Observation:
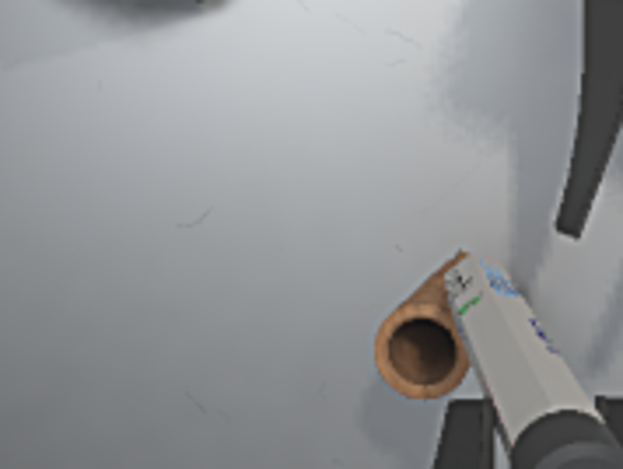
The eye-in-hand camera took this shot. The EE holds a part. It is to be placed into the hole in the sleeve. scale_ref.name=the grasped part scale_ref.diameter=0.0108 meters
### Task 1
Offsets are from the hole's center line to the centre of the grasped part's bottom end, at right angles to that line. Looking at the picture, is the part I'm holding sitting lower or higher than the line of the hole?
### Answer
higher

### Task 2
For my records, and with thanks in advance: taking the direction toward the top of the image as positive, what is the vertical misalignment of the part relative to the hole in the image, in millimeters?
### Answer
+19.0 mm

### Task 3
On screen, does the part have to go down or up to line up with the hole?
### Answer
Down

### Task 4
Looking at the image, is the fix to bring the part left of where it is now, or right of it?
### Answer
The fix is to bring it left.

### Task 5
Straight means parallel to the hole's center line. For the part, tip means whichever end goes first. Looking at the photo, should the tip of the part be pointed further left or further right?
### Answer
It should be pointed further right.

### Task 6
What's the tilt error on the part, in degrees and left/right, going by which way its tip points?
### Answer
14° left

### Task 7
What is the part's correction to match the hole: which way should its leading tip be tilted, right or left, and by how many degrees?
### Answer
Right, 14 degrees

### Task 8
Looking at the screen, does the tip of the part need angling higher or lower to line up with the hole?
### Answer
Lower

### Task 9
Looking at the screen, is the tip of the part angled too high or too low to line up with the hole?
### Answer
Too high

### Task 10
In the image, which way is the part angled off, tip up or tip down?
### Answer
Tip up
